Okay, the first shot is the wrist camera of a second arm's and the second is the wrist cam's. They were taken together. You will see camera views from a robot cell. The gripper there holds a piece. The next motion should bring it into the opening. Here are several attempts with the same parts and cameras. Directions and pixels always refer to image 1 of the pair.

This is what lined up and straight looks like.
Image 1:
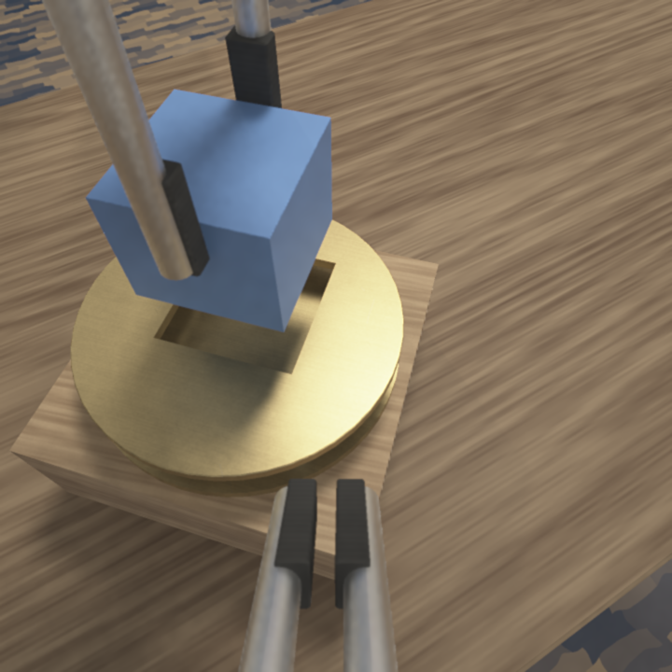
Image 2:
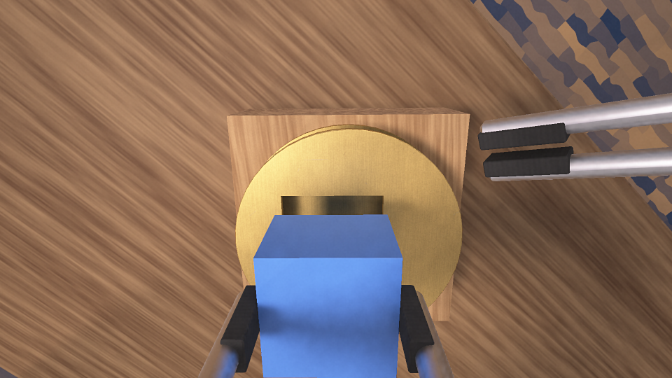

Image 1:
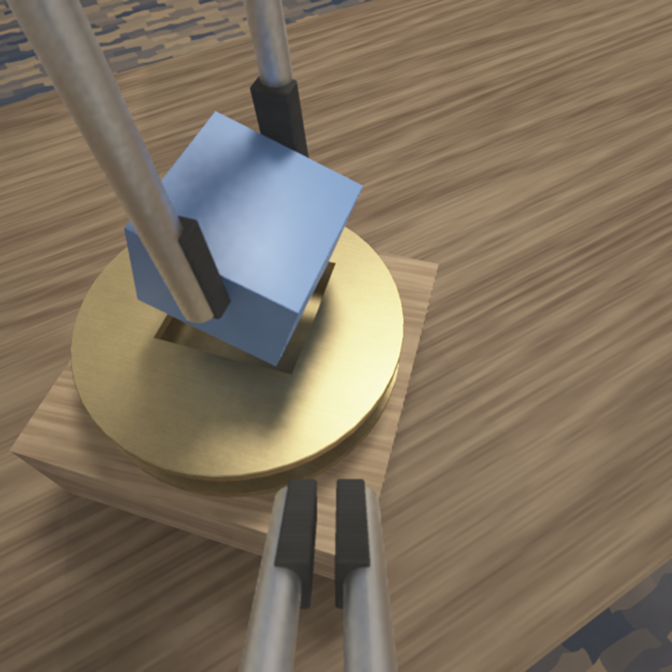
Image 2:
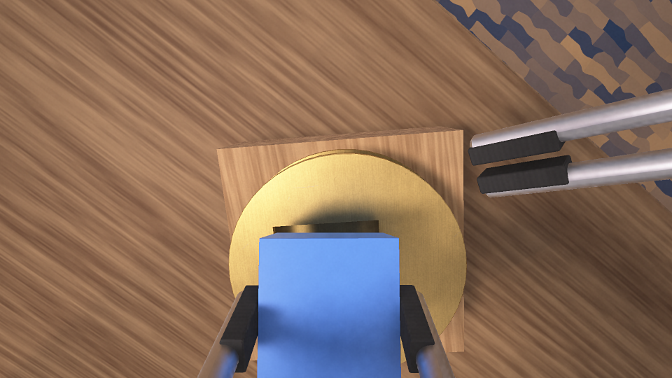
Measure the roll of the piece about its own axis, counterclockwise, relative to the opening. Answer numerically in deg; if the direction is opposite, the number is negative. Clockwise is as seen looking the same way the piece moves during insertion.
-4

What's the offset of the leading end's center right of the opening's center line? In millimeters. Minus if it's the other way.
-0.9

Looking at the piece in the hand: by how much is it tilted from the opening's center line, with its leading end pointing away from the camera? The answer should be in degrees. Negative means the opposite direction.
13
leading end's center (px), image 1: [241, 276]
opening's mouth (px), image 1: [249, 298]
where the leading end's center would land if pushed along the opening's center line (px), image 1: [247, 300]
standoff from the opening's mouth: 15.1 mm
